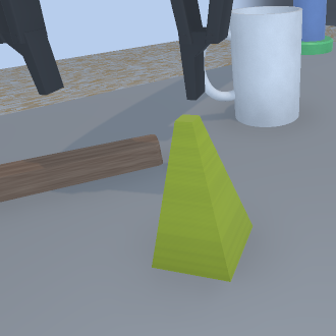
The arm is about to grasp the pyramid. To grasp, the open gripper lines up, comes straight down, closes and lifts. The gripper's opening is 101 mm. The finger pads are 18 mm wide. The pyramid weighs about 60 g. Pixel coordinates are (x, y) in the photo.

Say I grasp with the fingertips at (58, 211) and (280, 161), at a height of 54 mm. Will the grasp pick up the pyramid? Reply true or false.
false
